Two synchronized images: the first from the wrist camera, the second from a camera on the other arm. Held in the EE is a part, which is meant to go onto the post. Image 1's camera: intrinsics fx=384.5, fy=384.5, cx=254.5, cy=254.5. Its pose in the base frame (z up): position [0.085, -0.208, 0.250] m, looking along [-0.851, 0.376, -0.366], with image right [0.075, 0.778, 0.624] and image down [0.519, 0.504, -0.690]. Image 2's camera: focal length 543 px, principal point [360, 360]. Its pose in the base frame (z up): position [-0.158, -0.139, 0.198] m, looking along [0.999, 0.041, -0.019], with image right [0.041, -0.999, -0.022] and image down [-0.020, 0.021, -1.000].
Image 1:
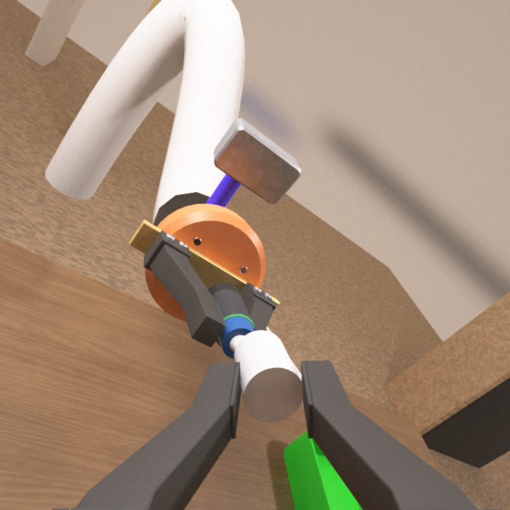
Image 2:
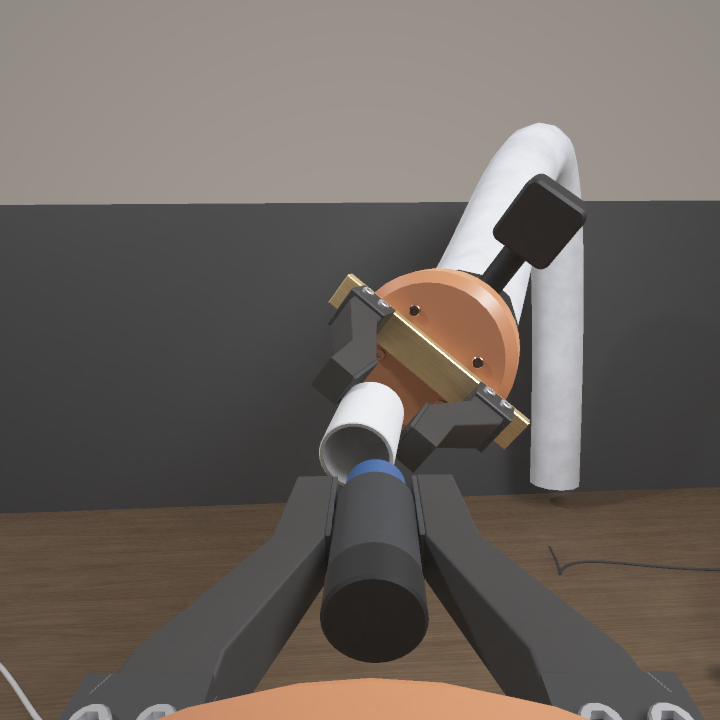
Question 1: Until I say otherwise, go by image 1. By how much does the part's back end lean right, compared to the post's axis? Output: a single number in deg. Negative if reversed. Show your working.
Leading end at [259, 353]
20 mm back along its center line: [269, 381]
If it were straight, that would be at [273, 386]
The difference has a component of 2.7 px left
At about 2.99 px/mm, that's 2.7 / 2.99 = 0.9 mm
Its back end leans asin(0.9 / 20) = 3° that way, so its leading end points right
So: -3
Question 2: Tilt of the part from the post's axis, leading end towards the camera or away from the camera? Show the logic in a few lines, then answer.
Leading end at [259, 353]
20 mm back along its center line: [269, 381]
If it were straight, that would be at [273, 386]
The difference has a component of 6.0 px towards the camera
At about 2.38 px/mm, that's 6.0 / 2.38 = 2.5 mm
Its back end leans asin(2.5 / 20) = 7° that way, so its leading end points away from the camera
So: away
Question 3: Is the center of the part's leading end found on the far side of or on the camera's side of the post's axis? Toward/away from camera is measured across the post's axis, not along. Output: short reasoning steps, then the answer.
Image 1: leading end at [259, 353], post at [242, 351]
Image 2: leading end at [356, 457], post at [375, 474]
Let g be the gap along the axis, d the offset away from image 1's camera, and s the offset to the right in image 1
s ≈ 5.7 mm
In image 1 it looks 3.1 mm out along the axis: 0.57 g + 0.82 d - 0.03 s = 3.1
In image 2 it looks 4.2 mm out along the axis: 0.48 g - 0.52 d + 0.71 s = 4.2
Solving: g = 2.6 mm, d = 2.1 mm
So: far side
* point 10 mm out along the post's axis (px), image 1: [248, 366]
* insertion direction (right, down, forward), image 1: [-0.24, -0.32, 0.92]
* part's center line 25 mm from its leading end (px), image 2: [370, 416]
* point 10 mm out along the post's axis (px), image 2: [376, 456]
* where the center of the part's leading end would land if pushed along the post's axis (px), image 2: [355, 462]
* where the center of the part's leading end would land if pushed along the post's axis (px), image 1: [257, 349]
